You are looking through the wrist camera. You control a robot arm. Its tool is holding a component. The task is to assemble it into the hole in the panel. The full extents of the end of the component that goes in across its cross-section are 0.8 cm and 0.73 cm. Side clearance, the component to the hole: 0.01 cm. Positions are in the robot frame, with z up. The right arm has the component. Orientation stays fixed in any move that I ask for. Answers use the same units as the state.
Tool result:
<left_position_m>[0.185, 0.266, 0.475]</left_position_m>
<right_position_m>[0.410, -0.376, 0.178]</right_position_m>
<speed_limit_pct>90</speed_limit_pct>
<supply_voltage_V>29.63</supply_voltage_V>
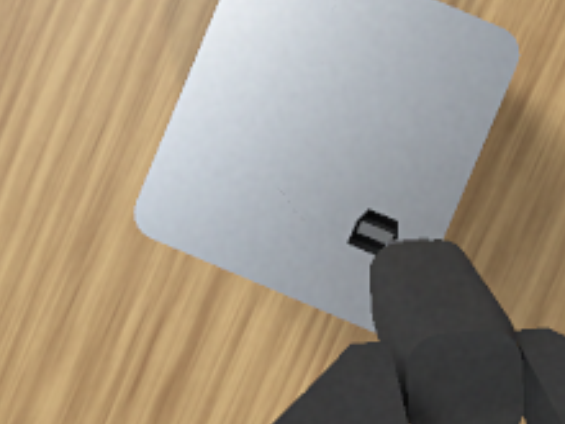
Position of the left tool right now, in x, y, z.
[0.185, 0.266, 0.475]
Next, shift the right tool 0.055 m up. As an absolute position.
[0.410, -0.376, 0.233]
